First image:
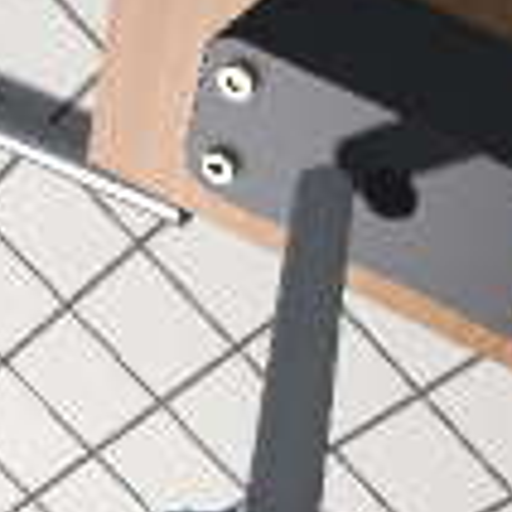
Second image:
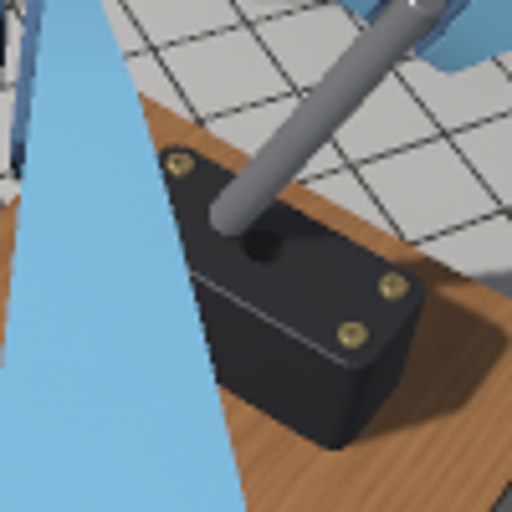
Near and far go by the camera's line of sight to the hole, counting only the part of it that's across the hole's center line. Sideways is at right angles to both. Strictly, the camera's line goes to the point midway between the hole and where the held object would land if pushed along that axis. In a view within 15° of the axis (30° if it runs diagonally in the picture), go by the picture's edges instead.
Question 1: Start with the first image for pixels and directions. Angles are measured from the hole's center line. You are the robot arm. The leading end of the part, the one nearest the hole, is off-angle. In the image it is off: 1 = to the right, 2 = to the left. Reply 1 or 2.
2
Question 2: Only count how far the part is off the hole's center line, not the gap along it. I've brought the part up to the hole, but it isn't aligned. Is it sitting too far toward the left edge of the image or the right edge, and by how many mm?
The left edge, 6.4 mm
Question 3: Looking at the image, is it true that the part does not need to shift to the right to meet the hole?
No
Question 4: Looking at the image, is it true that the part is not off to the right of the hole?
Yes
